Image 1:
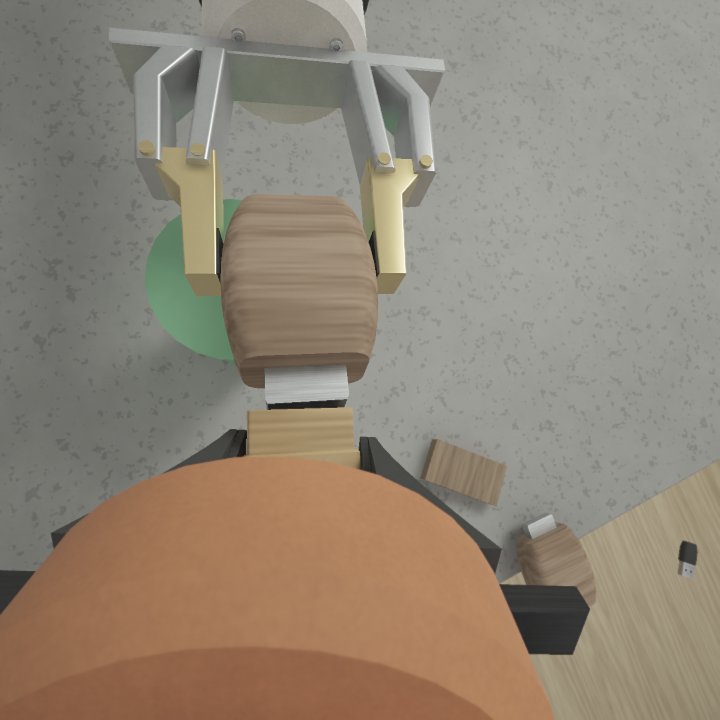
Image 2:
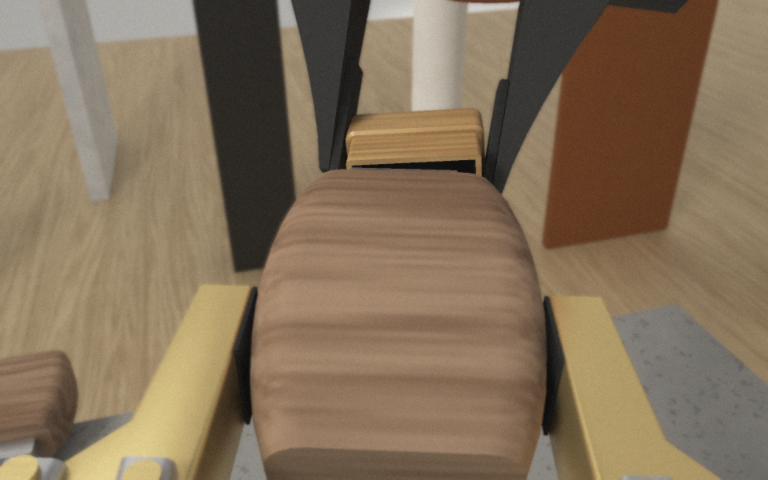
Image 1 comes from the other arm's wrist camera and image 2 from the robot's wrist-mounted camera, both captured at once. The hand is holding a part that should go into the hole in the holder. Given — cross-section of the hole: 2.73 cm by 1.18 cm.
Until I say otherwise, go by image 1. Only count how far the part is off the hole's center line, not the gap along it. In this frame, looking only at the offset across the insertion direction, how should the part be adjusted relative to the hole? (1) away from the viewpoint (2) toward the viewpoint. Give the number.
1

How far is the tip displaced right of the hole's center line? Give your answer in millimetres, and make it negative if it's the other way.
3

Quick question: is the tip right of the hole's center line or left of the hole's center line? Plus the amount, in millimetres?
3 mm right

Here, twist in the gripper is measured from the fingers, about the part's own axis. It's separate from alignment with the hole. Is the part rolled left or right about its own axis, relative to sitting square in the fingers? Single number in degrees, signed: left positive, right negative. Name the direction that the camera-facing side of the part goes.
0

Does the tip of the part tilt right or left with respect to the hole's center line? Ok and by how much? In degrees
2° right

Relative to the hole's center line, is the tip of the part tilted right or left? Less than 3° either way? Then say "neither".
neither

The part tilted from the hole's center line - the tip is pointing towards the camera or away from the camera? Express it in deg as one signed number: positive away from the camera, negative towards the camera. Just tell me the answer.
-13

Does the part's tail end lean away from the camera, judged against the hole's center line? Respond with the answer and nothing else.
Yes

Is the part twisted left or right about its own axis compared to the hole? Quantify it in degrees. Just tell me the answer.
6° left
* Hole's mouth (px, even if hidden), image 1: (298, 411)
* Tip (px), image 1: (307, 405)
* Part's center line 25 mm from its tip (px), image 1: (302, 331)
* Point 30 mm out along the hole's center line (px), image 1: (296, 314)
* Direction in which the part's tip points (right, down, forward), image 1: [0.11, 0.91, -0.40]
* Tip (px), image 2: (403, 182)
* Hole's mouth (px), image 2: (414, 186)
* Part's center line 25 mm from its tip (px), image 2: (400, 266)
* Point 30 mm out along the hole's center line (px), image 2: (411, 261)
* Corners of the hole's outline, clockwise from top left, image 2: (351, 165), (475, 159), (476, 206), (357, 211)
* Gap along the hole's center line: 1 mm
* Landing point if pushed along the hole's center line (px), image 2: (403, 180)
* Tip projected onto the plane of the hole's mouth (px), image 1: (307, 410)

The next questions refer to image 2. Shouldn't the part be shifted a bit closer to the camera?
No

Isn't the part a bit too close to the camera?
Yes

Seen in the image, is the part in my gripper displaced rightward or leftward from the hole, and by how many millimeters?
Leftward, 3 mm

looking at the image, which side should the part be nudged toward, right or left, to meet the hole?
right
